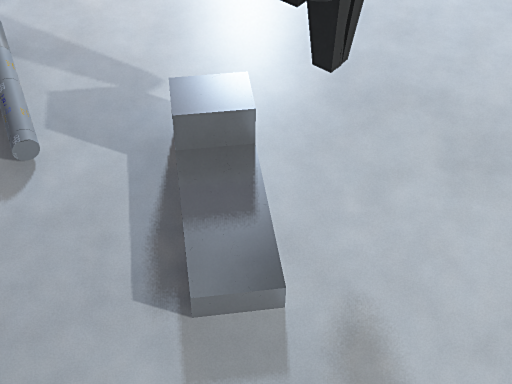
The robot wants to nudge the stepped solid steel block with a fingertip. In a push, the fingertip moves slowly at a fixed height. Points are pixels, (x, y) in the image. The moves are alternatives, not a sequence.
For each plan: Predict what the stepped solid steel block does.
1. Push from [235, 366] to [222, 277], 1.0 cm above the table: It slides along with almost no turn.
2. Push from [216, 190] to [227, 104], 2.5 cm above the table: It slides along with almost no turn.
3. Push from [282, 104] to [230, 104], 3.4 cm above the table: It slides, and turns counterclockwise by about 15° (seen from above).
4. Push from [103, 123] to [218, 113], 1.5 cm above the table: It slides, and turns clockwise by about 25° (seen from above).
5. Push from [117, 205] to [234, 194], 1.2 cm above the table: It slides, and turns counterclockwise by about 30° (seen from above).
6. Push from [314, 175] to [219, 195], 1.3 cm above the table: It slides, and turns clockwise by about 30° (seen from above).
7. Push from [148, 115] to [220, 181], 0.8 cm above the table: It slides, and turns clockwise by about 10° (seen from above).
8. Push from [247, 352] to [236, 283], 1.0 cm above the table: It slides along with almost no turn.
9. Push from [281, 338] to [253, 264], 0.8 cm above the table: It slides along with almost no turn.
